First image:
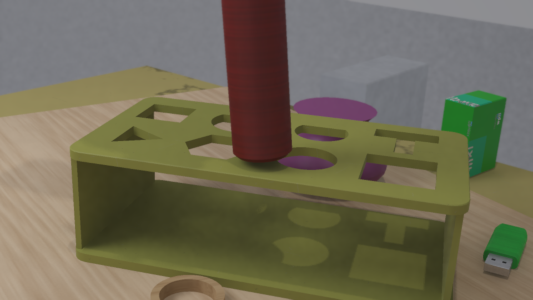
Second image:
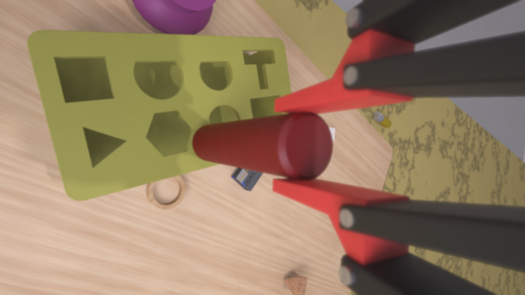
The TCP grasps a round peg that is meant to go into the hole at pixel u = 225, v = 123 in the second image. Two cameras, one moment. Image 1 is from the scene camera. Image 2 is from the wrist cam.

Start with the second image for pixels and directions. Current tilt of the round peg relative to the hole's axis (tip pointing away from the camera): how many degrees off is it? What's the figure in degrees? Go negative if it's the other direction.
+6

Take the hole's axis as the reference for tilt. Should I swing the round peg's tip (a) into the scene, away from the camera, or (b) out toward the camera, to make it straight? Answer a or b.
b

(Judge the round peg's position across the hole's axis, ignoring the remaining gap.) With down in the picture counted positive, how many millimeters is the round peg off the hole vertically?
14.3 mm

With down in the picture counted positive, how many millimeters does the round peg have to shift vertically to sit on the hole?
-14.3 mm

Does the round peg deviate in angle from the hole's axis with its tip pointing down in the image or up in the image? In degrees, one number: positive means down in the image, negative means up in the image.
0

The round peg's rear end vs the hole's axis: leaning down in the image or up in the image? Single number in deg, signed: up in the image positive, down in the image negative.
0

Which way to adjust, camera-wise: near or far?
Far.
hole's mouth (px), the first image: (306, 158)
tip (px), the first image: (262, 154)
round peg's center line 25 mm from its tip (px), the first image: (259, 100)
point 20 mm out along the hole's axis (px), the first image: (309, 117)
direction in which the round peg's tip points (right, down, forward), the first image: [0.06, 0.95, 0.31]
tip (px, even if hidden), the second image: (209, 142)
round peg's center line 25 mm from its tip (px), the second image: (222, 143)
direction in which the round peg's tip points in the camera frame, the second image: [-0.50, -0.03, 0.87]
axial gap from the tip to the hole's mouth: 3.8 mm
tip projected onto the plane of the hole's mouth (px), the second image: (207, 142)
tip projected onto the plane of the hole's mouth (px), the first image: (262, 161)
